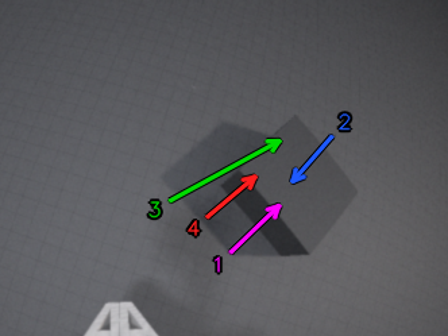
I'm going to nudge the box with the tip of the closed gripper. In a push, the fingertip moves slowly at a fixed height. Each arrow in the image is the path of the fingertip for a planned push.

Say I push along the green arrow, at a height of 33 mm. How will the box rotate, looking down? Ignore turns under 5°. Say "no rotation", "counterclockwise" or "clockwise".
clockwise

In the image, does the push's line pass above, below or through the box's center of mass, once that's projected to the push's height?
Above it

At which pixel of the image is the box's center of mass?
[290, 187]

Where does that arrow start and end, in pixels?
From [170, 200] to [279, 140]
